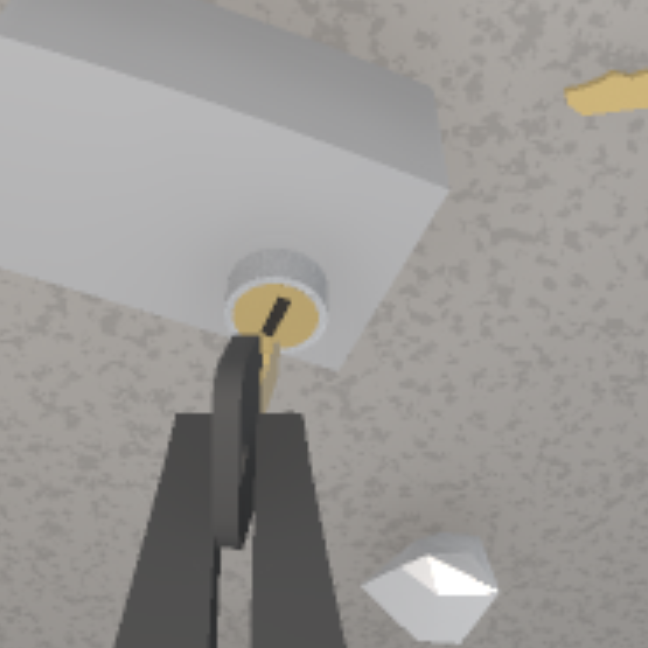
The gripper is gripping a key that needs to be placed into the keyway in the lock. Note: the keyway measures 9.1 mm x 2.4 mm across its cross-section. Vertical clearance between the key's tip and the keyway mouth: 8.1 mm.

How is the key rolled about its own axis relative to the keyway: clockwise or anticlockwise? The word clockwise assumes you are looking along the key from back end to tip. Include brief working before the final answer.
Across its tip, its midline runs from (266, 349) to (279, 349)
Matched to the keyway, that would run from (267, 346) to (279, 351)
So it's rolled about 22° anticlockwise
So: Anticlockwise
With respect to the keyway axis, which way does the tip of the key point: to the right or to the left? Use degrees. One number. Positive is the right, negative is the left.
4
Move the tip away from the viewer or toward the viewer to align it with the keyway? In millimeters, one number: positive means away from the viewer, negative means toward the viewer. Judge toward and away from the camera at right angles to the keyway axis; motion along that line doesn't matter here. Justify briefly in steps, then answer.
Tip at (273, 349), keyway at (275, 317)
Gap along the axis ≈ 8.1 mm
Pushed straight in, it lands at (275, 317)
Its miss has a component of 0.0 px away from the viewer
Scale that way ≈ 4.39 px/mm
Offset = 0.0 / 4.39 = 0.0 mm
So: 0.0
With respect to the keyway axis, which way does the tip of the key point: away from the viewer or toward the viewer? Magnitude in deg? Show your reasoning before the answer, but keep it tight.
If it were straight, the key would be seen about 43° from end-on
It's seen about 15° from end-on
Its back end leans 43 - 15 = 28° toward the viewer, so its tip points away from the viewer
So: Away, 28 deg
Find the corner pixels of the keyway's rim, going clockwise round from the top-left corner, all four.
(278, 296), (292, 300), (272, 337), (259, 333)
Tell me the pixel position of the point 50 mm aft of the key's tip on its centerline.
(232, 452)
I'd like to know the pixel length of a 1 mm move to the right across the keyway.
5.9
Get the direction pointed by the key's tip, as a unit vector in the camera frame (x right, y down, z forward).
[0.07, -0.33, 0.94]
